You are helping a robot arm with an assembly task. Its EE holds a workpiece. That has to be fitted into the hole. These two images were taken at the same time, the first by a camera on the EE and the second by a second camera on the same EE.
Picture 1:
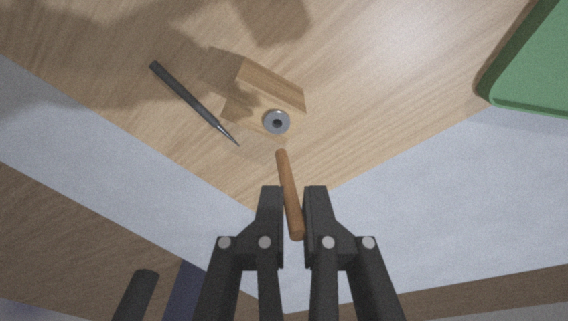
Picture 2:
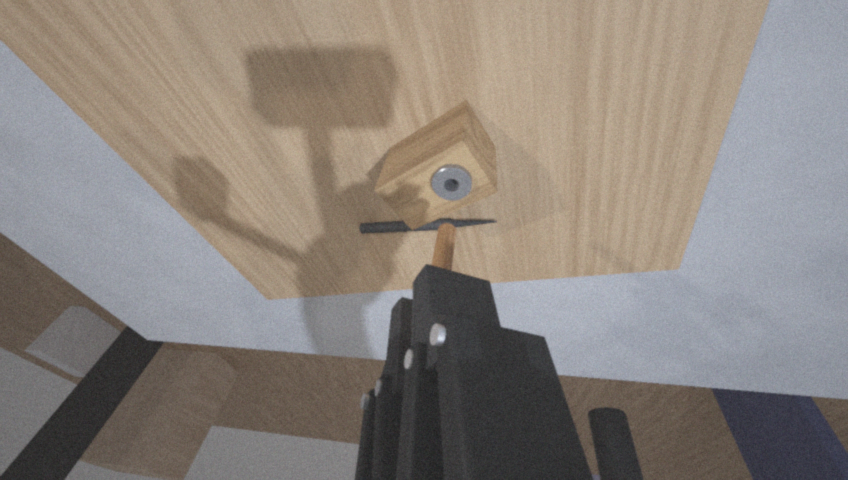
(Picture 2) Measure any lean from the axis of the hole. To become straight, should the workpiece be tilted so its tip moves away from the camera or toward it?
It should be tilted so its tip moves toward the camera.
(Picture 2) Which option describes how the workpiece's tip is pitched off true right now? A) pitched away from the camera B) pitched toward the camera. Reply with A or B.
A
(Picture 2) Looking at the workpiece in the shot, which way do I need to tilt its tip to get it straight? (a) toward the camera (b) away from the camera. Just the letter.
a
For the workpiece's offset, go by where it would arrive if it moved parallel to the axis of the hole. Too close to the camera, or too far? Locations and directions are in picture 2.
Too close.
